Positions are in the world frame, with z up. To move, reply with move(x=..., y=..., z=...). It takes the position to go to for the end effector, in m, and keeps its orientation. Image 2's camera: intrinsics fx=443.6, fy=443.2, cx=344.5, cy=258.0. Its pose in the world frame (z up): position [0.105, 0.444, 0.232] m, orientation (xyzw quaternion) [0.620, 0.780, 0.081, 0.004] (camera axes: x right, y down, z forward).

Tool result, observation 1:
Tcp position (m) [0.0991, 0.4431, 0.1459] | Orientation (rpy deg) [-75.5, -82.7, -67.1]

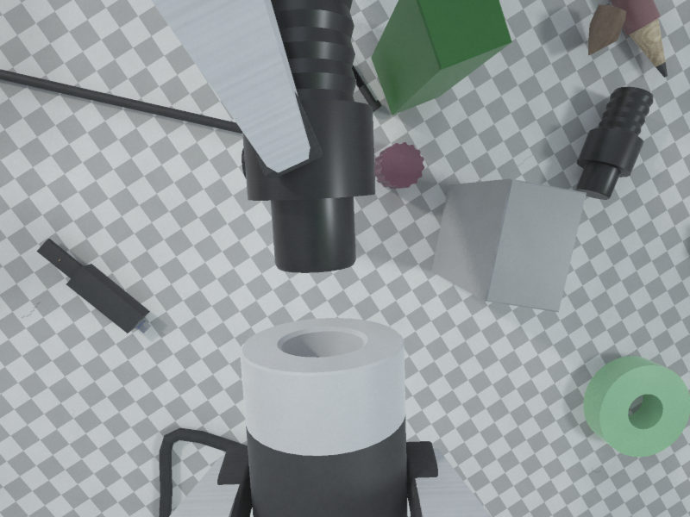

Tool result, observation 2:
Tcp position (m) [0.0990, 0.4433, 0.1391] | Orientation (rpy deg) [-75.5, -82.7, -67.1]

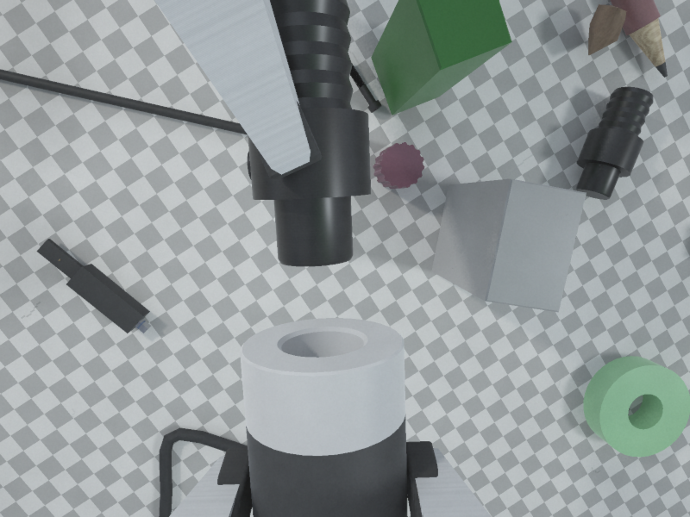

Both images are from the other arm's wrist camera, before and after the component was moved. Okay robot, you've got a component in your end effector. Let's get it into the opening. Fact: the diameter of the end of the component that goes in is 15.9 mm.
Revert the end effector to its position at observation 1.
move(x=0.0991, y=0.4431, z=0.1459)

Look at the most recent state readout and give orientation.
[-75.5, -82.7, -67.1]
